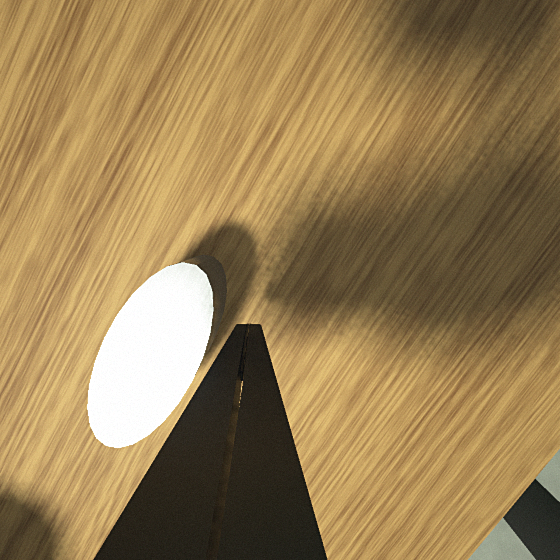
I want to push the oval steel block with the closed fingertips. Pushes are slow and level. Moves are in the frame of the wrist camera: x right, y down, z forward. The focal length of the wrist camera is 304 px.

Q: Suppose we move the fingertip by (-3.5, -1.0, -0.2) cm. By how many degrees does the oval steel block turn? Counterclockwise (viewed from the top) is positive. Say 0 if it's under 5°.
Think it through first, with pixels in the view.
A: The push goes from (249, 327) to (162, 303).
In the view, it goes mostly left.
The center of mass is at (164, 343). Projected to the push's height, it's at (159, 348).
The push's line passes above the center of mass.
Pushing left, above the center of mass, turns it counterclockwise.
Answer: 33

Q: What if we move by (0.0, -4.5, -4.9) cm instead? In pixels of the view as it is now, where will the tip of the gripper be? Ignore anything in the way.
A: (230, 183)

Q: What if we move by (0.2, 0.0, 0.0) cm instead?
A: (253, 327)

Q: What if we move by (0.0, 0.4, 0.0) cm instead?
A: (249, 337)

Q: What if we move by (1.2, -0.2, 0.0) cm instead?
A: (277, 323)

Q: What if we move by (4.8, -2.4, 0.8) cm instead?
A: (358, 270)
